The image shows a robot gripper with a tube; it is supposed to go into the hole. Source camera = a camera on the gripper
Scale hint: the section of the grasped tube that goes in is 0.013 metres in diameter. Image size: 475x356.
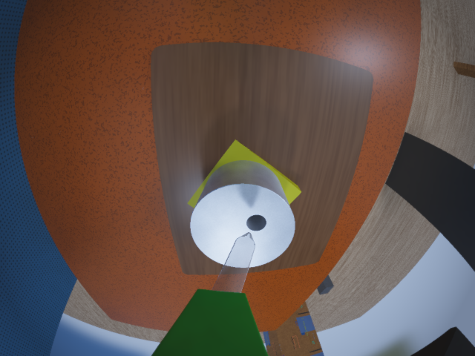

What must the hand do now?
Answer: Tilt the tube's back end 12° right and 3° away from the camera, pivoting on its tip. Move the tube 5 mm right and 1 mm away from the camera. Then guide it straight in.

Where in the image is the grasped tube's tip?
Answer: (248, 234)

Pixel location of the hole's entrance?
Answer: (256, 223)

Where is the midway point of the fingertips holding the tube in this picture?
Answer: (221, 307)

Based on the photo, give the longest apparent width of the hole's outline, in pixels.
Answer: 20 px

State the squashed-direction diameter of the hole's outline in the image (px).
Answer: 16 px

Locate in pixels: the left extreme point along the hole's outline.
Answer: (246, 223)

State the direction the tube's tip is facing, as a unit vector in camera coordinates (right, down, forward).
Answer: [0.26, -0.32, 0.91]

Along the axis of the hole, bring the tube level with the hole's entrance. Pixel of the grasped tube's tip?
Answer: (248, 221)
